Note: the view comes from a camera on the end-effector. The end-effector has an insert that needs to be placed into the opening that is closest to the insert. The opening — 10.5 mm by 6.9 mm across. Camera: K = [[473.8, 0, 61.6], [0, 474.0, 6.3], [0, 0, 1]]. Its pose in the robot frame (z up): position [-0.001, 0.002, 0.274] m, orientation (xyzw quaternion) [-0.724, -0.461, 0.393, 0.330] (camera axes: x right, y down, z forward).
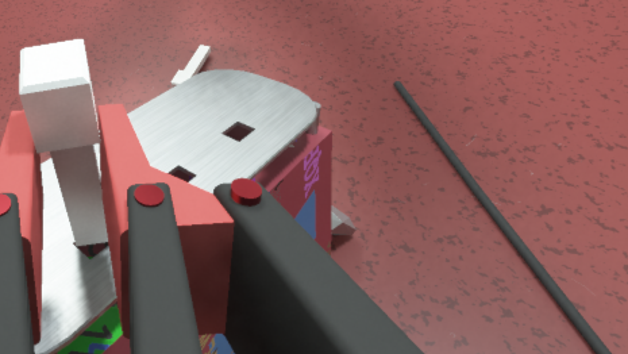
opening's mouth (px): (95, 240)
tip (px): (92, 233)
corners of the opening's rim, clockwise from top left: (71, 243), (101, 222), (119, 236), (90, 259)
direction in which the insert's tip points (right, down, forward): [0.17, 0.82, 0.55]
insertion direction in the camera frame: [0.07, 0.94, 0.33]
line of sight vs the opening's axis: 44 deg
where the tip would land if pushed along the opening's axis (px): (93, 239)
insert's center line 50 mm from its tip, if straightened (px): (82, 57)
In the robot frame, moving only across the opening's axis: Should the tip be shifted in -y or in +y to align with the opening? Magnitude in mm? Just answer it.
+y, 1 mm
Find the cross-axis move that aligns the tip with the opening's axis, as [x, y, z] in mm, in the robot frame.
[0.3, 0.6, -0.1]
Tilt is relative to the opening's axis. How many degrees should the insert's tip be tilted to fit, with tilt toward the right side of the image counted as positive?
-6°
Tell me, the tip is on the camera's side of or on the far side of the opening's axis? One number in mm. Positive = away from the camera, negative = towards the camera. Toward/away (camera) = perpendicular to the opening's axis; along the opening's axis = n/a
0
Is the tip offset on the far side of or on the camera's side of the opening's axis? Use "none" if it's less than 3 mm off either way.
none
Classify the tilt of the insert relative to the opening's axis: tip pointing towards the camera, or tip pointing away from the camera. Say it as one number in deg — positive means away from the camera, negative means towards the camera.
15
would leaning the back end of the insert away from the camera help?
yes
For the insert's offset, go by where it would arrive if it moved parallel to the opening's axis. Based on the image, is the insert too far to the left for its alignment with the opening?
Yes
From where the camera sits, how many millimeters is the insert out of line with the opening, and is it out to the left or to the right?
1 mm, to the left
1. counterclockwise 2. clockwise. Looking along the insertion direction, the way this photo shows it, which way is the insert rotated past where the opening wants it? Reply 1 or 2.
2
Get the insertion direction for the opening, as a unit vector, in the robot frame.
[0.11, -0.23, -0.97]
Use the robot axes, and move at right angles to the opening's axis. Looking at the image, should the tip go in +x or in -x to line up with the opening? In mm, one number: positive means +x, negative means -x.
0
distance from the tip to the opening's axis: 1 mm
